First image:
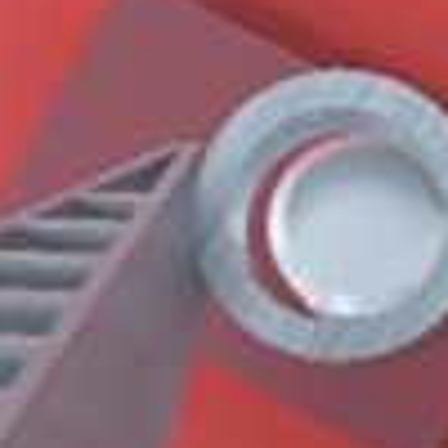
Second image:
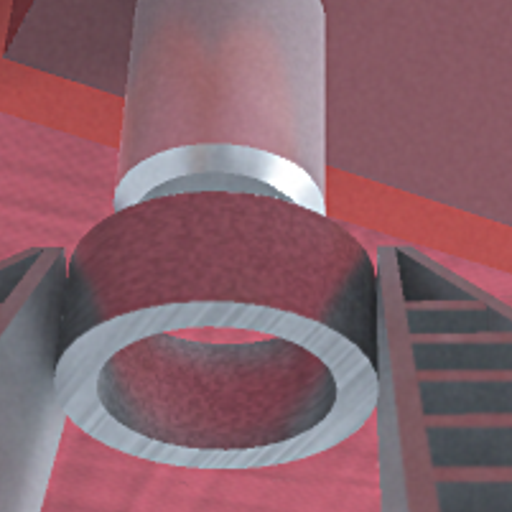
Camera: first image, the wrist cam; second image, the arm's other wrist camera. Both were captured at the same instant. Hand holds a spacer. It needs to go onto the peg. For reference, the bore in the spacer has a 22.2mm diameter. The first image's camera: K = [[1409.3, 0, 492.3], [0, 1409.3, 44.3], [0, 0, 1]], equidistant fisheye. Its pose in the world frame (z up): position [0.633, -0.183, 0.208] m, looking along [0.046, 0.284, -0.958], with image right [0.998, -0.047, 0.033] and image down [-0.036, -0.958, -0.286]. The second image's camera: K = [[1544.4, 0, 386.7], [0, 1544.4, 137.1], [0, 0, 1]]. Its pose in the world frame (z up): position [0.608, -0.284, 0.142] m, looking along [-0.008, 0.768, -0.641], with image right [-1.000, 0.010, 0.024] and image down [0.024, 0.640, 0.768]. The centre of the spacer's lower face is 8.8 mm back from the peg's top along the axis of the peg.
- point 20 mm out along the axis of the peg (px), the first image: [348, 189]
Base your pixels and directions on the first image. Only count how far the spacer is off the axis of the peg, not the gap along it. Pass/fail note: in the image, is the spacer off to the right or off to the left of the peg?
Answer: Off to the left
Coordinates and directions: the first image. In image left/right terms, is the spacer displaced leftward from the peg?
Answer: Yes
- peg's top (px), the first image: [360, 221]
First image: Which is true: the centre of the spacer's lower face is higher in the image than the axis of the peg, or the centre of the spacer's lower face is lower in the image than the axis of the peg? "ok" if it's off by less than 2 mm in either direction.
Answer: lower
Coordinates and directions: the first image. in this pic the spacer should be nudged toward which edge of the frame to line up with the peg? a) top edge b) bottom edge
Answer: a
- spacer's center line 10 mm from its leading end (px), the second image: [218, 371]
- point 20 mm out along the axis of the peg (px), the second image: [209, 396]
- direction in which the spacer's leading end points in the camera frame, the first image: [-0.03, 0.28, 0.96]
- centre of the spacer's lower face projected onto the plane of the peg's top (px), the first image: [351, 243]
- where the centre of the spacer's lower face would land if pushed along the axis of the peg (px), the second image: [227, 210]
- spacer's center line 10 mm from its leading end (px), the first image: [339, 216]
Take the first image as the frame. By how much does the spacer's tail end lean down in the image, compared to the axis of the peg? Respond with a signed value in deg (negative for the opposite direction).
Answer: 0
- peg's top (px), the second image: [218, 225]
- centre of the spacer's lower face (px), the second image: [223, 282]
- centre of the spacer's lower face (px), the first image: [346, 231]
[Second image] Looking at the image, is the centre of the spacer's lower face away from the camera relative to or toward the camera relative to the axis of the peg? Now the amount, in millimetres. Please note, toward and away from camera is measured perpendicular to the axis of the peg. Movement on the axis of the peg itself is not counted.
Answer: toward, 2.6 mm
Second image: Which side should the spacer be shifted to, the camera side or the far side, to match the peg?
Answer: The far side, 2.6 mm.
